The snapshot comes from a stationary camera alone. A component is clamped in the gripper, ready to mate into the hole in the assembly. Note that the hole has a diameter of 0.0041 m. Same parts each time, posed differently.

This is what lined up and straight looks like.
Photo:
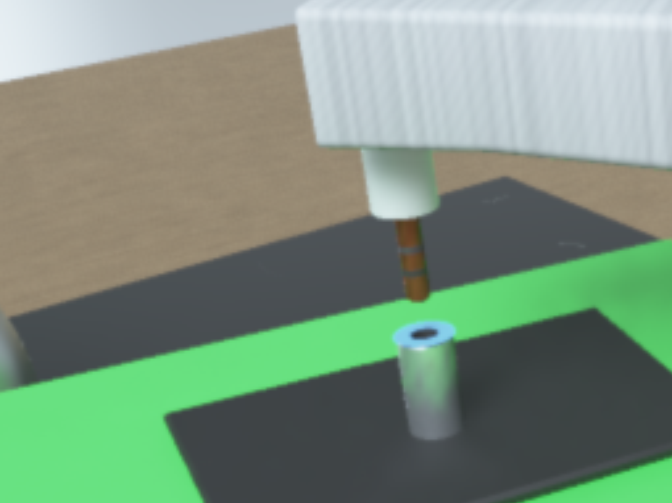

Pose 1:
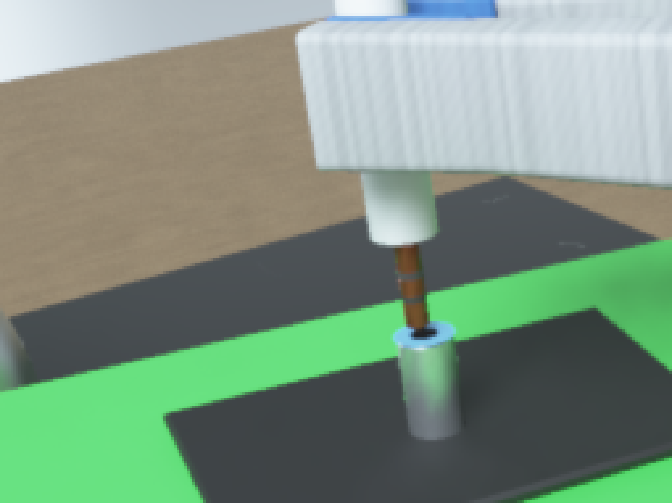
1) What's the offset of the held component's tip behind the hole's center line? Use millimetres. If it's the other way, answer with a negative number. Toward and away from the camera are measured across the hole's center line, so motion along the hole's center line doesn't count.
-0.8

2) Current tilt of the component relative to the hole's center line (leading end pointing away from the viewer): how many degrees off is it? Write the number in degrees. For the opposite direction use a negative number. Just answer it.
-2.5
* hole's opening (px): (424, 334)
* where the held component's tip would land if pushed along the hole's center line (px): (419, 336)

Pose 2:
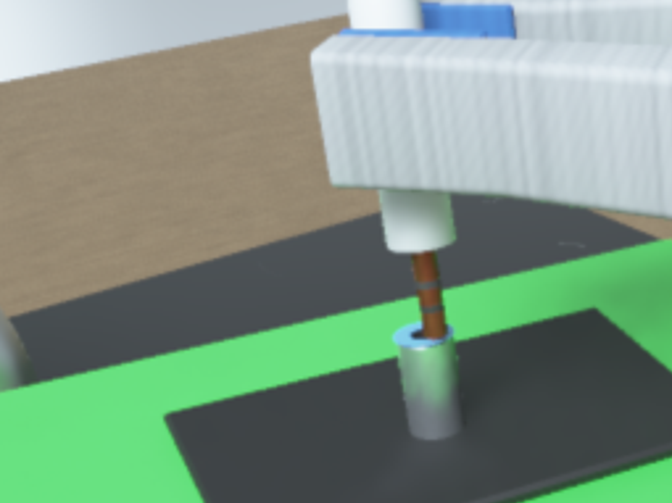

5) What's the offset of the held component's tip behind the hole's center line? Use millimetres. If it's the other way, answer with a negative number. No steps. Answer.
-4.6

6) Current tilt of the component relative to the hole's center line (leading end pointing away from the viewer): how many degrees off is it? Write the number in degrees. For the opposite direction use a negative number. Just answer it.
-5.4
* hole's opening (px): (424, 334)
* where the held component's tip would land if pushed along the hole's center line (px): (437, 345)

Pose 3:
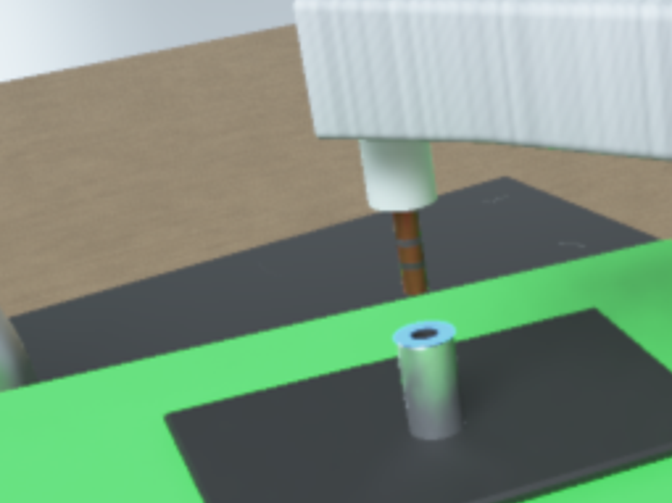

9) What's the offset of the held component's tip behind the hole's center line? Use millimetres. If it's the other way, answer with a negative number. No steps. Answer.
-0.3

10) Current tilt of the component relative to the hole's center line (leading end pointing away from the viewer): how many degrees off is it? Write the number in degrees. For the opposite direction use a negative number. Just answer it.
-0.6
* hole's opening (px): (424, 334)
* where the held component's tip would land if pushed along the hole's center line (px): (423, 335)

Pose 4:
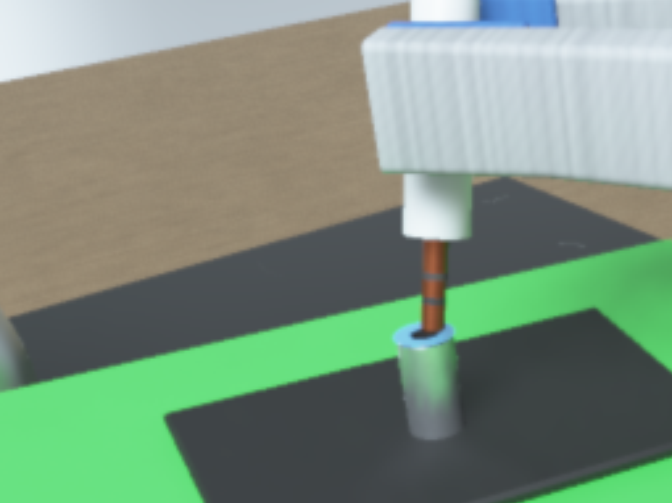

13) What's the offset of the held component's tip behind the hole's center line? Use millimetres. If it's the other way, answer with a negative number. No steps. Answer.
-0.8

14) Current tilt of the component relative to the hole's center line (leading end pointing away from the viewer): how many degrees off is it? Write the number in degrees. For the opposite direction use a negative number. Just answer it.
-13.3
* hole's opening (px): (424, 334)
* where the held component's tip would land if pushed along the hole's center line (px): (432, 335)

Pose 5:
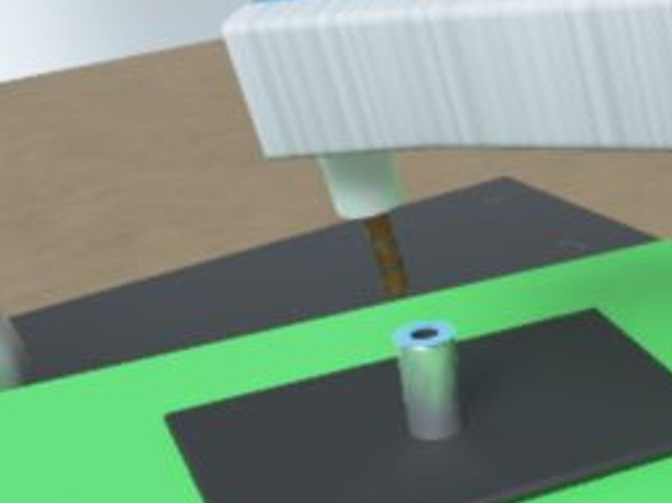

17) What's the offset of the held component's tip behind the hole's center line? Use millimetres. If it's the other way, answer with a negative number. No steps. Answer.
-1.2

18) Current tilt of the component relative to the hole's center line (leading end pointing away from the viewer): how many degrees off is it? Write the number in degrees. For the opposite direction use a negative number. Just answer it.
2.9
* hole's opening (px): (424, 334)
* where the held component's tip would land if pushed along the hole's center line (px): (406, 340)

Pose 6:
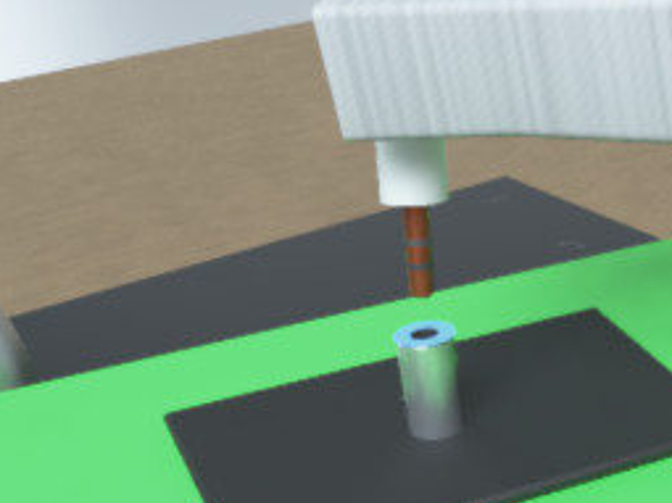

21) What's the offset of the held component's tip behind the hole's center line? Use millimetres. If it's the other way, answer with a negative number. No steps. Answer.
-0.9

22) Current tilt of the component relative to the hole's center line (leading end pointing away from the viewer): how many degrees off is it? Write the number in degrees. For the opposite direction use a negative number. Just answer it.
-8.4
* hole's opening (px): (424, 334)
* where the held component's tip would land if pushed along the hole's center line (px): (428, 336)

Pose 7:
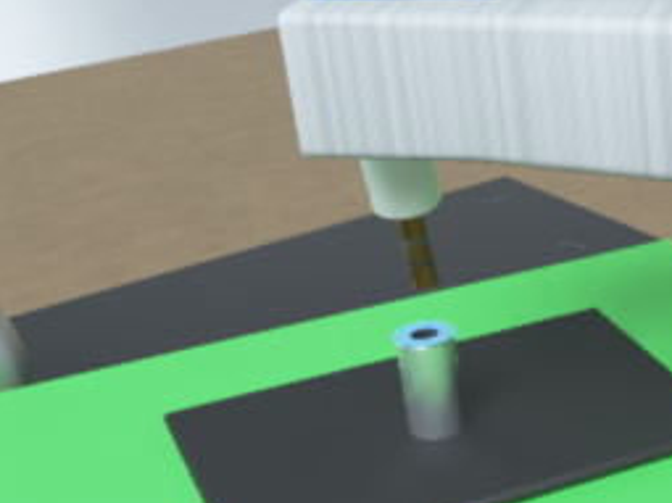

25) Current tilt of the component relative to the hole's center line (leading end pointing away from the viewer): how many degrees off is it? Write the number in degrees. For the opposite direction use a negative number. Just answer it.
10.1
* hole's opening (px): (424, 334)
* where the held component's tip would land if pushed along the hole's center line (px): (434, 333)
